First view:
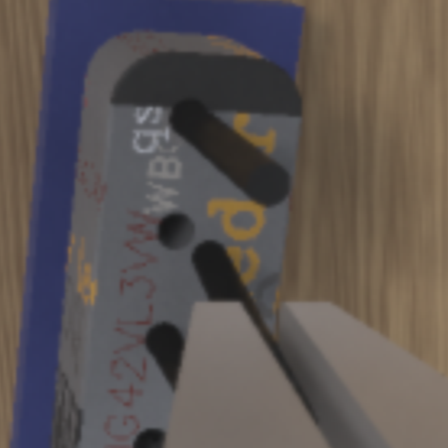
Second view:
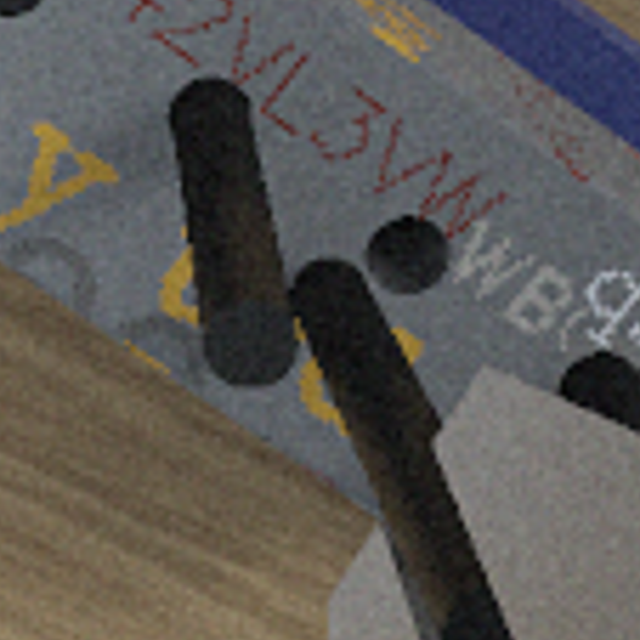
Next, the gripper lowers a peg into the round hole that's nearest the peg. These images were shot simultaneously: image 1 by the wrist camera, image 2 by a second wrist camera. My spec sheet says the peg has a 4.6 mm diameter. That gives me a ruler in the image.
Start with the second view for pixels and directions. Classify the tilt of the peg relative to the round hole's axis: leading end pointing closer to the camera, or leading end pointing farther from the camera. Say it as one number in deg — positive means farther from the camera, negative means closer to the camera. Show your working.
If it were straight, the peg would be seen about 21° from end-on
It's seen about 17° from end-on
Its tail end leans 21 - 17 = 4° closer to the camera, so its leading end points farther from the camera
=> 4

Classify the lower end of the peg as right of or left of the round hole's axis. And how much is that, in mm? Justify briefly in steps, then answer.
Leading end at [328, 294], round hole at [408, 255]
Gap along the axis ≈ 1.6 mm
Pushed straight in, it lands at [325, 285]
Its miss has a component of 87.1 px left
Scale that way ≈ 17.05 px/mm
Offset = 87.1 / 17.05 = 5.1 mm
=> left, 5.1 mm

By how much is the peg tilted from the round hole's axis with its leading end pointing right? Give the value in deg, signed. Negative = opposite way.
-4

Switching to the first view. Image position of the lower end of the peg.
[209, 257]

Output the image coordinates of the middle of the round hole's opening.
[175, 231]

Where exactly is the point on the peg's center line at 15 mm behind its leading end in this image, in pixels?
[227, 293]

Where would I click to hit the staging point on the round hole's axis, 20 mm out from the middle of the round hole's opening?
[212, 275]

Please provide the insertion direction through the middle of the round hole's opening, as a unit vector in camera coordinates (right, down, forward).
[-0.09, -0.25, 0.96]

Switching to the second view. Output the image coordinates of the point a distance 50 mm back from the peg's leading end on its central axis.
[473, 589]

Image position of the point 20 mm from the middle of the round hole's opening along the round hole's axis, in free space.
[448, 379]

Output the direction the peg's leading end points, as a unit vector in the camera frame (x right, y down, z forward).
[0.00, -0.26, 0.97]

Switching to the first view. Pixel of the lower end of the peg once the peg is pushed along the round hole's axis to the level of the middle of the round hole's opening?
[206, 254]

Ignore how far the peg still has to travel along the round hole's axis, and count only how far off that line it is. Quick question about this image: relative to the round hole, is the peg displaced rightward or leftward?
It's displaced rightward.
